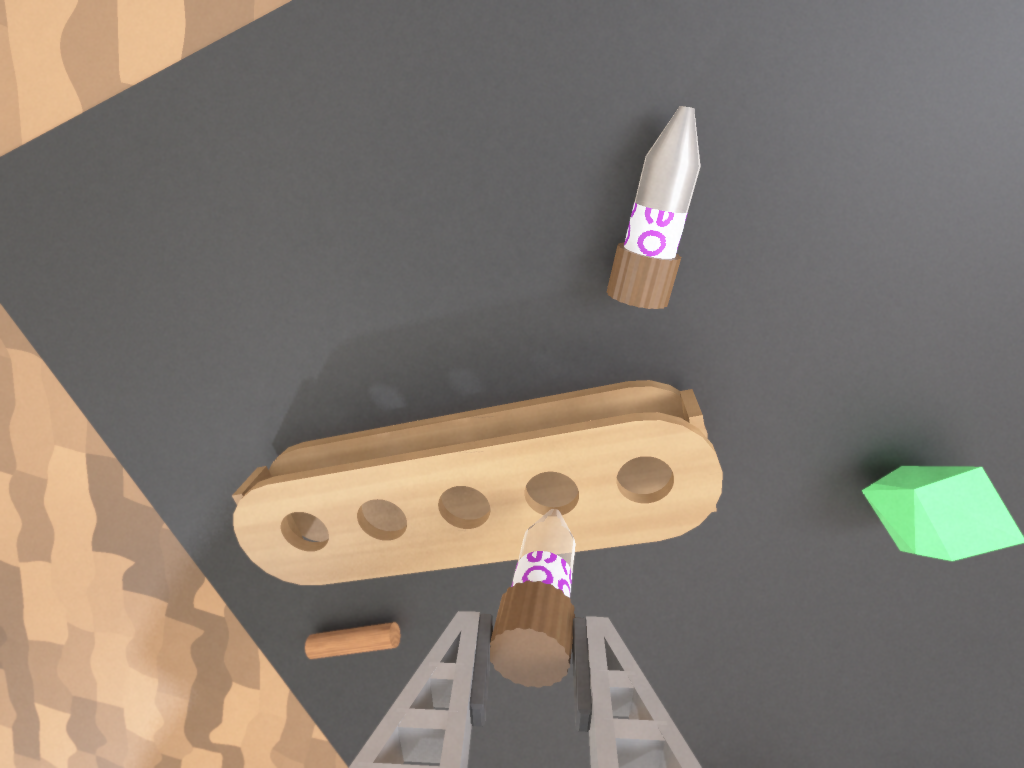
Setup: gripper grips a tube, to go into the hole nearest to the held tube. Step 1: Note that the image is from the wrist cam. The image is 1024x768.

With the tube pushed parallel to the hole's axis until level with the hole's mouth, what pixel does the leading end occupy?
[555, 494]
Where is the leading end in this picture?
[554, 513]
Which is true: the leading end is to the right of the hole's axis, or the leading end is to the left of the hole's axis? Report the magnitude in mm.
right, 0.9 mm
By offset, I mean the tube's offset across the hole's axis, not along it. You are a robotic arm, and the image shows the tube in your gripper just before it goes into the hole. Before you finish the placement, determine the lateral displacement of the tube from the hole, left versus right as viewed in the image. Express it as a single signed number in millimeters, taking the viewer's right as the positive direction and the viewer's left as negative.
+0.9 mm
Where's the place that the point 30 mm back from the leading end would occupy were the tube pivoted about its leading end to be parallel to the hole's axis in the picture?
[547, 617]
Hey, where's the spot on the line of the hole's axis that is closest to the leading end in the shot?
[550, 513]
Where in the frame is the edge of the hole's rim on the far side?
[550, 516]
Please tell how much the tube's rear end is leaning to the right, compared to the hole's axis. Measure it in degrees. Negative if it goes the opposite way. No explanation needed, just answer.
-4
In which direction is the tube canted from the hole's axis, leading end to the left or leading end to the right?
right
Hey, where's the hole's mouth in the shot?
[551, 494]
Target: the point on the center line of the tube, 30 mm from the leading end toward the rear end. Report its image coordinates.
[536, 616]
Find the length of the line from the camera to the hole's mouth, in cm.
14.1 cm
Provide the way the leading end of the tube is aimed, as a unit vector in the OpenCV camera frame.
[0.18, -0.42, 0.89]
